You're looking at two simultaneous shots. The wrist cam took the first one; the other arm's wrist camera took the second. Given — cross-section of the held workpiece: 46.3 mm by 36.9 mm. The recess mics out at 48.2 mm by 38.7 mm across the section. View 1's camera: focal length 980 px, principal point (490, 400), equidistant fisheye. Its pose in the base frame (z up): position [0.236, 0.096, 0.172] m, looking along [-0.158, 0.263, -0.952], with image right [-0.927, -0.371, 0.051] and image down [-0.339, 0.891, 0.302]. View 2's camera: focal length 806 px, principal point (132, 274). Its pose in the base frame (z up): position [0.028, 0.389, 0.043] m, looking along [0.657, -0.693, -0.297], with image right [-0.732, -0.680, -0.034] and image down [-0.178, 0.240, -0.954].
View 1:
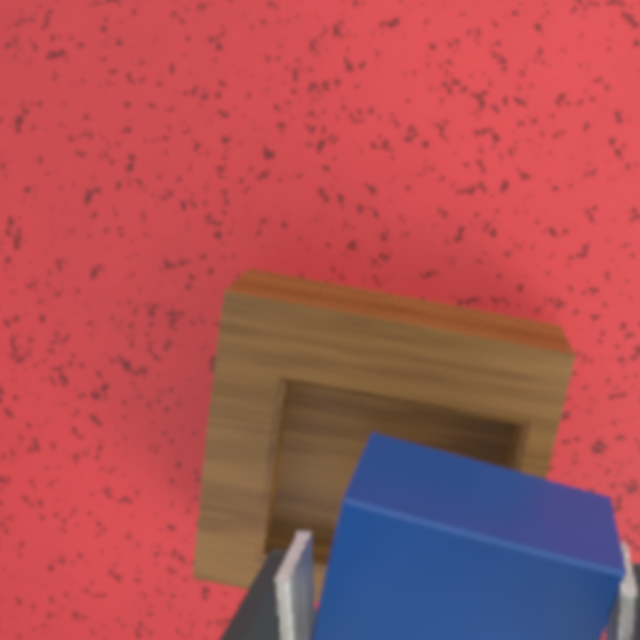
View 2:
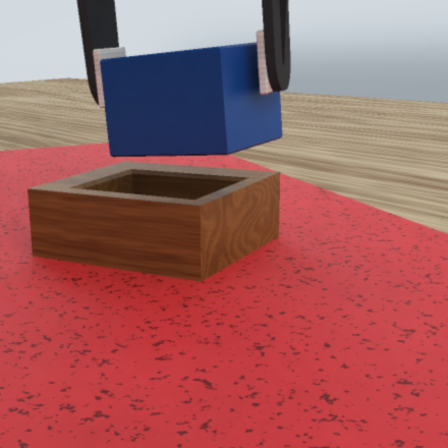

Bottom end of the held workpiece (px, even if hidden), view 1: (466, 549)
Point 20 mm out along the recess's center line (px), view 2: (158, 126)
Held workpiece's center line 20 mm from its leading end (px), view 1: (460, 598)
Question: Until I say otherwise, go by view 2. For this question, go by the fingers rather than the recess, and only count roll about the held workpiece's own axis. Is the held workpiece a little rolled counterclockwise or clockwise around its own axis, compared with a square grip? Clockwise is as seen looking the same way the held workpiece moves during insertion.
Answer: Clockwise
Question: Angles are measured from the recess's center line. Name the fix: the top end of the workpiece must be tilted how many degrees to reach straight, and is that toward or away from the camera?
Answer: 1.9 degrees toward the camera
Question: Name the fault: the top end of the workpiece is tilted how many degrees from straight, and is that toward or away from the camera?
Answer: 1.9 degrees away from the camera
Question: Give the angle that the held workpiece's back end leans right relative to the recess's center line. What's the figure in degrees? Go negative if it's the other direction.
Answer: -4.3
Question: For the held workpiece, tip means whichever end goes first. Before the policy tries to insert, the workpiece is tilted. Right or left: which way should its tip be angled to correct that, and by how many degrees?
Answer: Left, 4.3 degrees
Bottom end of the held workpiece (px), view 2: (196, 147)
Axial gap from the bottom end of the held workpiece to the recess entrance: 13.7 mm
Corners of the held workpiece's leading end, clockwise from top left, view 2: (113, 157), (171, 141), (279, 138), (227, 155)
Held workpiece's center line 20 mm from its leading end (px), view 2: (191, 88)
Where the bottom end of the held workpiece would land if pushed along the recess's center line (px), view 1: (464, 519)
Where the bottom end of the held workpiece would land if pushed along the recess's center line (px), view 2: (196, 187)
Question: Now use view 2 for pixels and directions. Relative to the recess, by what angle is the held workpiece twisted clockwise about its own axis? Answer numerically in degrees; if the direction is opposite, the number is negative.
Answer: 4.0
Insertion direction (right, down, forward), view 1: [-0.05, -0.30, 0.95]
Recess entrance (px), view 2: (160, 182)
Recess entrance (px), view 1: (388, 494)
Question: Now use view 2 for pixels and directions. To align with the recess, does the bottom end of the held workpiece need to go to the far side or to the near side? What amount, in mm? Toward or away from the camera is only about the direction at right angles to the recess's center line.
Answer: Far side, 10.4 mm
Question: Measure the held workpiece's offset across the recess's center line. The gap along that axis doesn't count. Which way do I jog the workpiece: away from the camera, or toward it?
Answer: away
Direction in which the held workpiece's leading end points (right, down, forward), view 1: [0.03, -0.30, 0.95]
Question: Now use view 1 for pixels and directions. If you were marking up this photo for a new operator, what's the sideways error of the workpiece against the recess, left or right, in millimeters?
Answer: Right, 15.8 mm
